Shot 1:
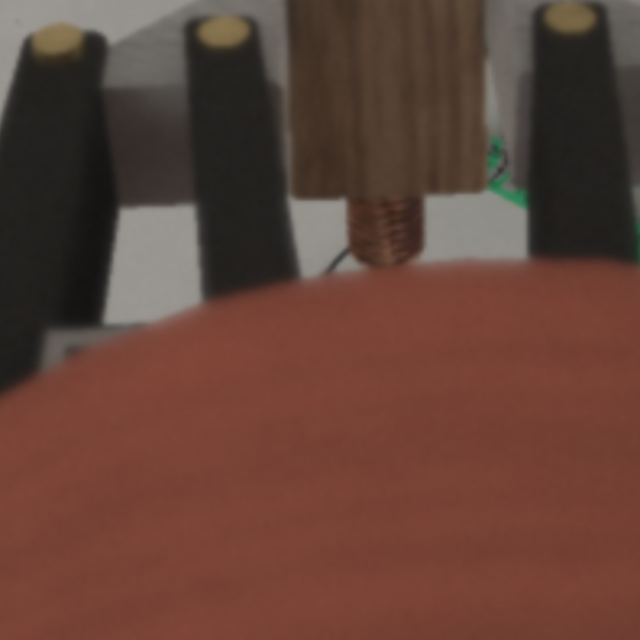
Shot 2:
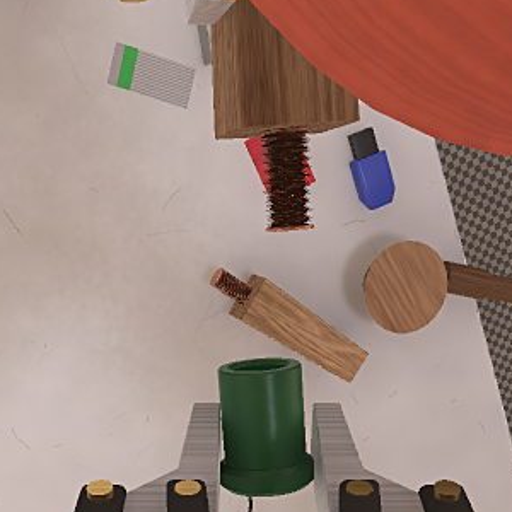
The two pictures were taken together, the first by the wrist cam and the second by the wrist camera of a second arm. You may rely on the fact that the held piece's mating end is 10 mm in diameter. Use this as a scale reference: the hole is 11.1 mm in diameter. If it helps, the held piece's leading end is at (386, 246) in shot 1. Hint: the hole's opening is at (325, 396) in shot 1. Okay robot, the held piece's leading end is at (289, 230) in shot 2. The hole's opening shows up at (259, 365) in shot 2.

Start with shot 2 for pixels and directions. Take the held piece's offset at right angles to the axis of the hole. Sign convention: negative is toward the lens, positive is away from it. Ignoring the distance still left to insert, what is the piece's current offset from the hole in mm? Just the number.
3.8
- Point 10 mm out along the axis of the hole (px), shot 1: (322, 344)
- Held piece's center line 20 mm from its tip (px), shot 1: (384, 122)
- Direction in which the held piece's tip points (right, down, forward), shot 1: [0.03, 0.83, 0.55]
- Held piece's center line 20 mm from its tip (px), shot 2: (283, 121)
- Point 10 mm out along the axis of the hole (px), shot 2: (255, 315)
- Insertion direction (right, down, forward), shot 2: [0.08, 0.96, 0.27]
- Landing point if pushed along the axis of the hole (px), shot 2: (297, 359)
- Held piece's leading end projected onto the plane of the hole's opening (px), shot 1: (388, 385)
